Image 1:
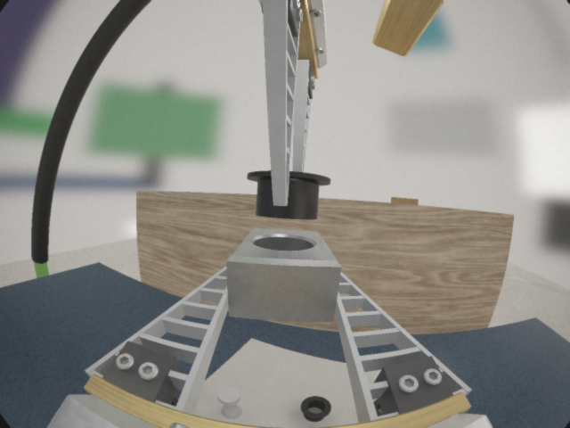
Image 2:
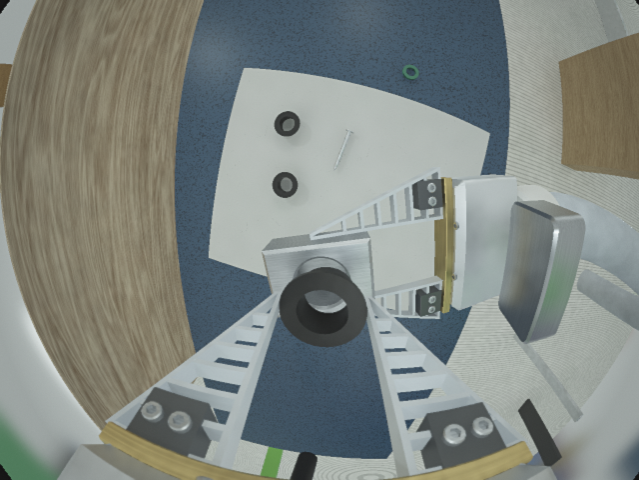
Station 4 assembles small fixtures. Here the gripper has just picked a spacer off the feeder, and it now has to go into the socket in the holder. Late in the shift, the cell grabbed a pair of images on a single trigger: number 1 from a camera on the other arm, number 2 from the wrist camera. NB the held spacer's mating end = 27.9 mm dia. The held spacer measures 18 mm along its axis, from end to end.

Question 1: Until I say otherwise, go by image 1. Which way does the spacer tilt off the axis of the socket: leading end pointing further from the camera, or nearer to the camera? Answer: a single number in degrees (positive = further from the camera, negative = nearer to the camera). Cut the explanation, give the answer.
-4

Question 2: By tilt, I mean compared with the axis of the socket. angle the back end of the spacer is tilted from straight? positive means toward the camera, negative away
-4°

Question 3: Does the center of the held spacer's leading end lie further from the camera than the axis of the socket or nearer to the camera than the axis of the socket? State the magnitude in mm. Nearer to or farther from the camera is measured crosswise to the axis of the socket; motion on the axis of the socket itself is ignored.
nearer, 3.4 mm

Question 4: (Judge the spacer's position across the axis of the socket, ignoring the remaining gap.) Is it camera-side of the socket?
Yes.

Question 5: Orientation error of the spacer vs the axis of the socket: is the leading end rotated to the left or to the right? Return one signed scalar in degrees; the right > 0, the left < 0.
-1
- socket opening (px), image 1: (283, 241)
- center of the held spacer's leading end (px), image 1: (286, 216)
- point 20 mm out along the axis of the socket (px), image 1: (285, 199)
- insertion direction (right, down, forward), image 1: [-0.05, 0.99, 0.12]
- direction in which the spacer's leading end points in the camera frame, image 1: [-0.06, 1.00, 0.04]
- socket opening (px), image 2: (321, 284)
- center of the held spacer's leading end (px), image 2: (327, 293)
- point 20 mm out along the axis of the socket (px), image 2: (319, 303)
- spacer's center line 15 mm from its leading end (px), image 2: (322, 309)
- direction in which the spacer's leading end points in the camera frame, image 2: [0.13, -0.27, 0.95]
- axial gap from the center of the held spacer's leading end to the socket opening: 12.2 mm
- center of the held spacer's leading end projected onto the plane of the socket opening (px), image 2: (327, 282)
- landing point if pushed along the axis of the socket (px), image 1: (285, 243)
